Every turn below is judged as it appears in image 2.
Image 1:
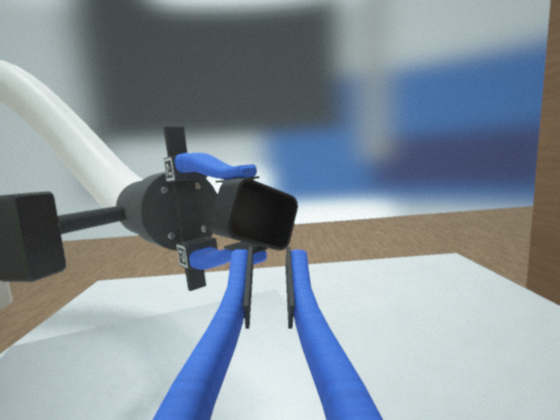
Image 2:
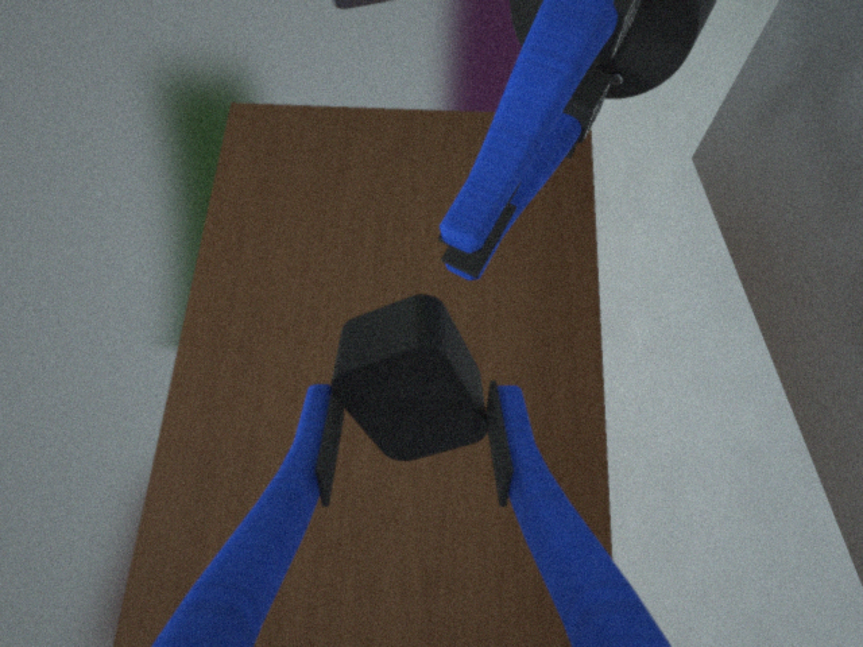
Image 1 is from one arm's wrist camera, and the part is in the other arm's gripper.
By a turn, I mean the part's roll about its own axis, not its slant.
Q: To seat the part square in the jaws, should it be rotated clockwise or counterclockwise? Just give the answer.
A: Clockwise
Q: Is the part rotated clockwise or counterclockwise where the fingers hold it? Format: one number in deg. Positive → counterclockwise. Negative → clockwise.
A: 25
